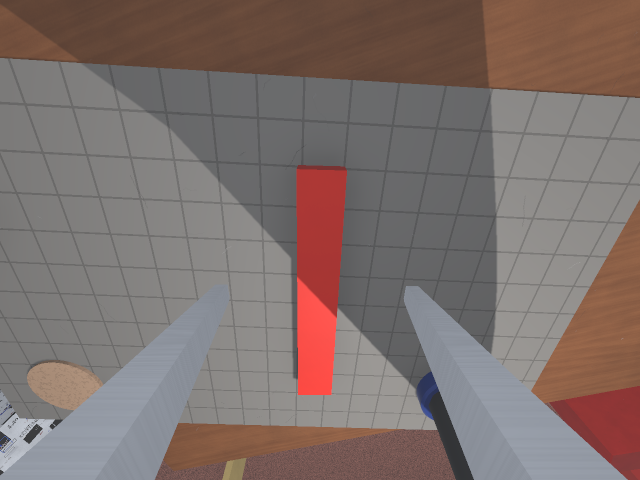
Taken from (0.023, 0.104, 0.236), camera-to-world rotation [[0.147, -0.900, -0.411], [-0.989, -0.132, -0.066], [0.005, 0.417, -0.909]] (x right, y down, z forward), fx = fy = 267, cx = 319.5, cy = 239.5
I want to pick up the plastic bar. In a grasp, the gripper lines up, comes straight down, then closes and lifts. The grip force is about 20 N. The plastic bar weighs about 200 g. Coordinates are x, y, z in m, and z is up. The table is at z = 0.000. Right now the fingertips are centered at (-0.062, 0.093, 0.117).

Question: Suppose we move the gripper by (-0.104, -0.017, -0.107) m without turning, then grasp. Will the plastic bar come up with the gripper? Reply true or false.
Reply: true

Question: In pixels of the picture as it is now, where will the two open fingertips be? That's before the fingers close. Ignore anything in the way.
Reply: (274, 313) and (363, 314)
